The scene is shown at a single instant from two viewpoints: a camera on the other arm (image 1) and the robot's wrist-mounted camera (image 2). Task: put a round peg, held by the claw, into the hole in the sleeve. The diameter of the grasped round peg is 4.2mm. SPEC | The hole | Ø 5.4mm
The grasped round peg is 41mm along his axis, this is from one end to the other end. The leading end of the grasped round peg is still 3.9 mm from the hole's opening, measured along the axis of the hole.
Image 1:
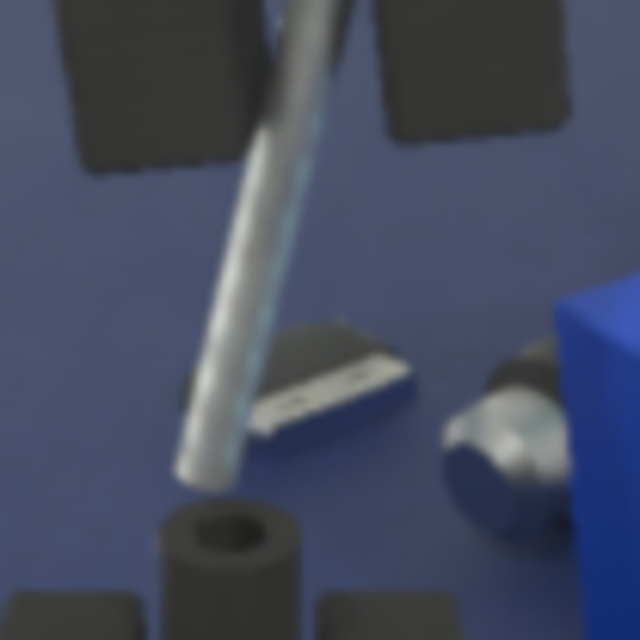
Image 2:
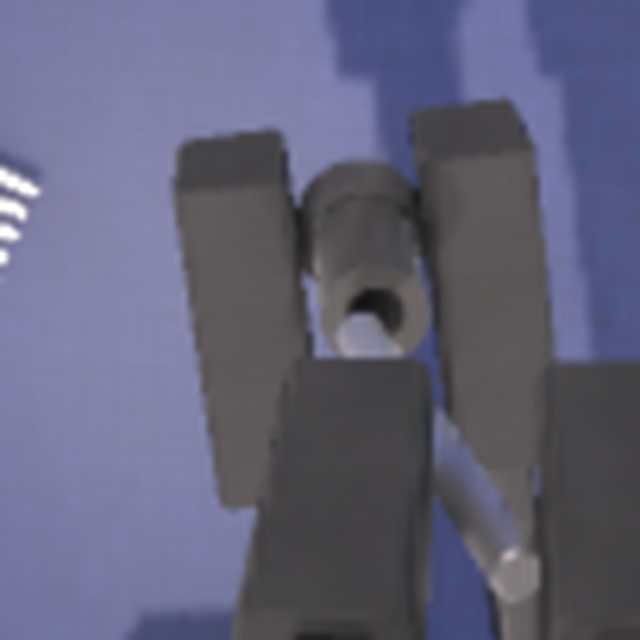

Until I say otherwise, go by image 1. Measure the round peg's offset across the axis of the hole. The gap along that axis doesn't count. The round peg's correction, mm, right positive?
1.8 mm
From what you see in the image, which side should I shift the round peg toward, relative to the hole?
The right
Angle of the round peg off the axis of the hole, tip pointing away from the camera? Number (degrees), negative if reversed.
1
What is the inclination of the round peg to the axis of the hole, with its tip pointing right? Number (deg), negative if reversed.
-13
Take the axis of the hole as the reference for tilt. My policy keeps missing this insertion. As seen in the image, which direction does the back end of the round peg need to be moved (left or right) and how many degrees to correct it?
Left, 13 degrees
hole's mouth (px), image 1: (230, 531)
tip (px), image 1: (204, 478)
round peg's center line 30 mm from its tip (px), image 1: (303, 71)
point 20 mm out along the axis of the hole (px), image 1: (229, 265)
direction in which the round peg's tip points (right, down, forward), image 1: [-0.20, 0.90, 0.40]
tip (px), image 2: (358, 332)
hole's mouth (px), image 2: (375, 315)
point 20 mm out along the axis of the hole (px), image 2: (392, 422)
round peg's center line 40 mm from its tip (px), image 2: (515, 567)
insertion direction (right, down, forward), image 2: [-0.09, -0.31, 0.95]
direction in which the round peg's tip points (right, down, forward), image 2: [-0.30, -0.29, 0.91]
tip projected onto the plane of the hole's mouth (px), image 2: (355, 313)
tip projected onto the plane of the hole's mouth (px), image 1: (205, 528)
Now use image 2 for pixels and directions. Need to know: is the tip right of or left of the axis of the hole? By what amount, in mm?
left, 1.7 mm
